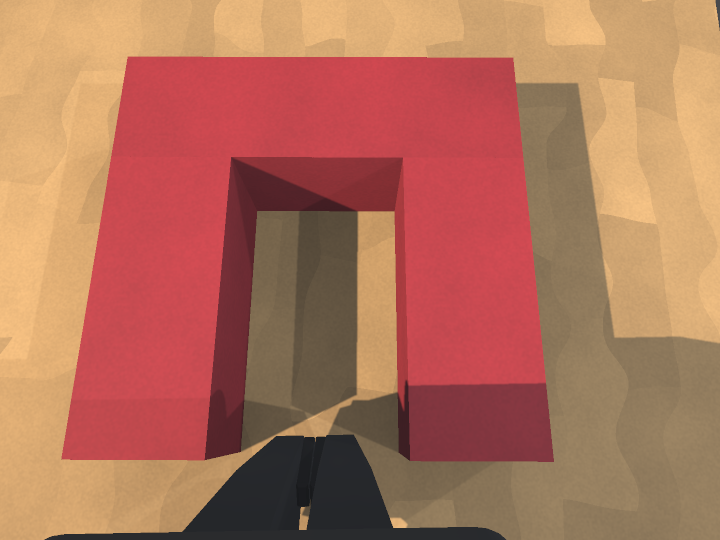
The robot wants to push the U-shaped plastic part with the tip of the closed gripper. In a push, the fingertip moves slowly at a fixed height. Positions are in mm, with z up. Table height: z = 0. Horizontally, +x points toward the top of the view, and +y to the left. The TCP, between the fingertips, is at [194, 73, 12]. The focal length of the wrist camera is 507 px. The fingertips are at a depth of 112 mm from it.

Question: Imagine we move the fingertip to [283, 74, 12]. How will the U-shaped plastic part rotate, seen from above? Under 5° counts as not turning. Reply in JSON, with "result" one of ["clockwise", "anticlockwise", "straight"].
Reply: {"result": "straight"}
